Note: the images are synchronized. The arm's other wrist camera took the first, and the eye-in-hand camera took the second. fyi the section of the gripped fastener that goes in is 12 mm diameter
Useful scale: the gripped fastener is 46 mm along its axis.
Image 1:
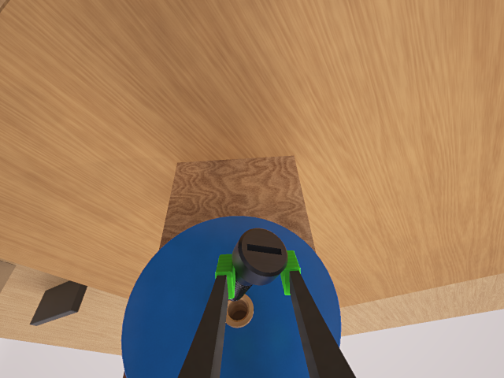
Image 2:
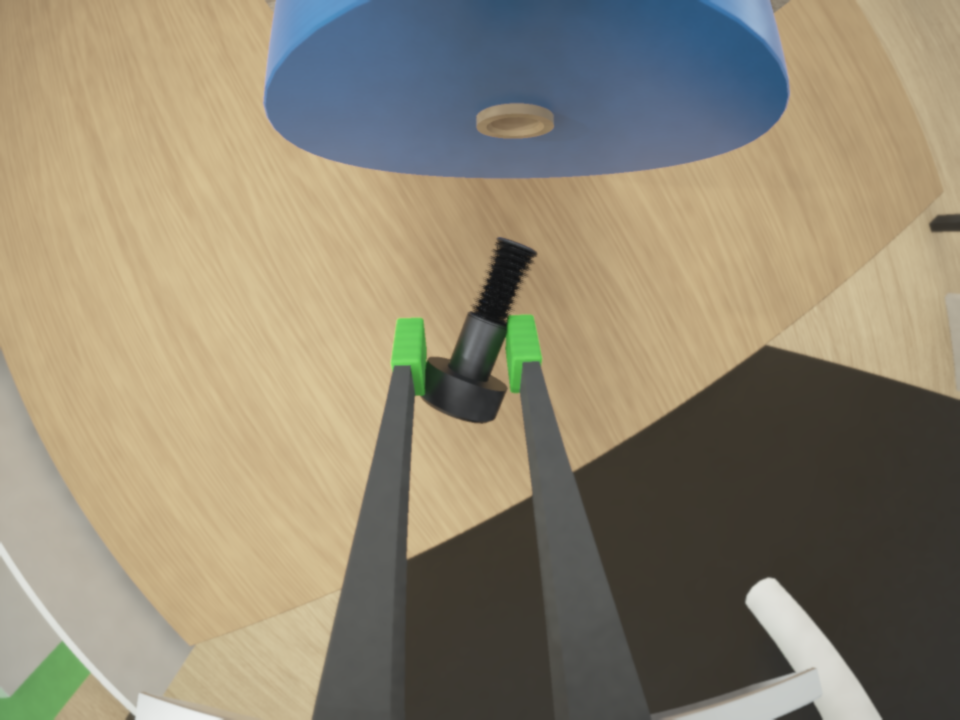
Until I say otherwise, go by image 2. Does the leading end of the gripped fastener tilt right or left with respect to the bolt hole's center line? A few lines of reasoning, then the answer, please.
Leading end at (517, 244)
30 mm back along its center line: (476, 351)
If it were straight, that would be at (519, 358)
The difference has a component of 42.7 px left
At about 3.77 px/mm, that's 42.7 / 3.77 = 11.3 mm
Its tail end leans asin(11.3 / 30) = 22° that way, so its leading end points right
Answer: right
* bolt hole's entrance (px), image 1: (237, 308)
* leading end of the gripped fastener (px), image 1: (233, 290)
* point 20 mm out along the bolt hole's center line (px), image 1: (234, 298)
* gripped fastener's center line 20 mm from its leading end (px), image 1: (244, 275)
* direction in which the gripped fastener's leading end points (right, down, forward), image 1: [-0.34, 0.64, 0.69]
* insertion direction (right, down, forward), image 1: [0.04, 0.66, 0.75]
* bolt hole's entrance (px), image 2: (515, 127)
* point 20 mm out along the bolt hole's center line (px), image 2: (517, 197)
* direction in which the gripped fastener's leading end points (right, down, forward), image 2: [0.36, -0.92, -0.16]
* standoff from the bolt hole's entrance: 32.5 mm
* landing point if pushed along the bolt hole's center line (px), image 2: (514, 126)
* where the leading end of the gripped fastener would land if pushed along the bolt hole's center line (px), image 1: (238, 309)
